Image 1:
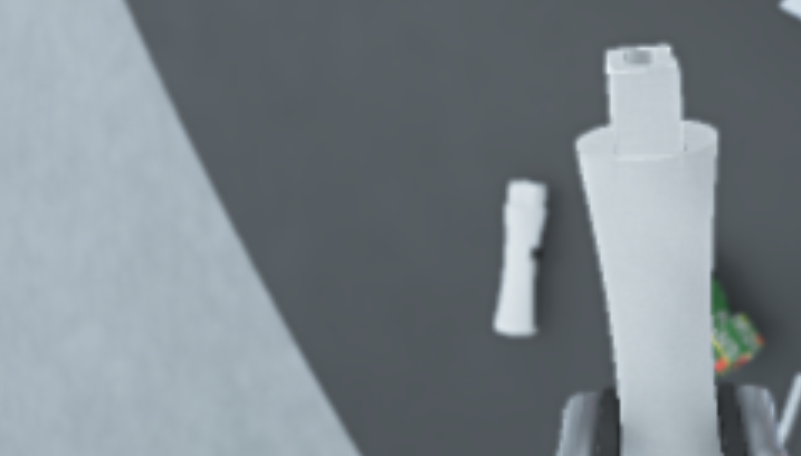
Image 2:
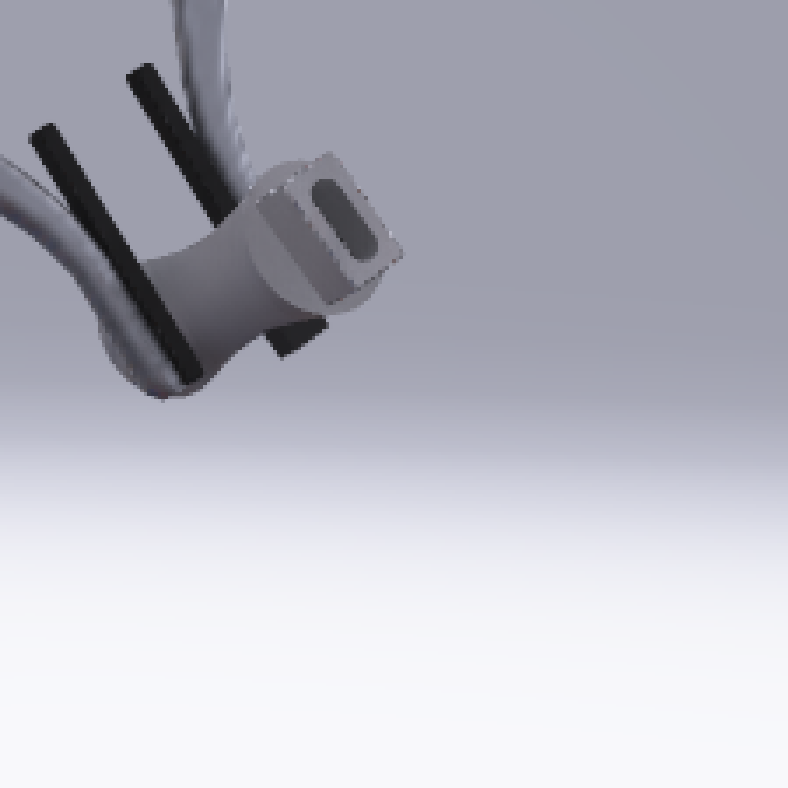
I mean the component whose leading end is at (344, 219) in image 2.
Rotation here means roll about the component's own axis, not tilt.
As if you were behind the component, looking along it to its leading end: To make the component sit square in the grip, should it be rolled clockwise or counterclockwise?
Counterclockwise
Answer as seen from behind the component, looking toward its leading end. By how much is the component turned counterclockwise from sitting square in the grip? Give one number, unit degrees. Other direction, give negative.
-3.5
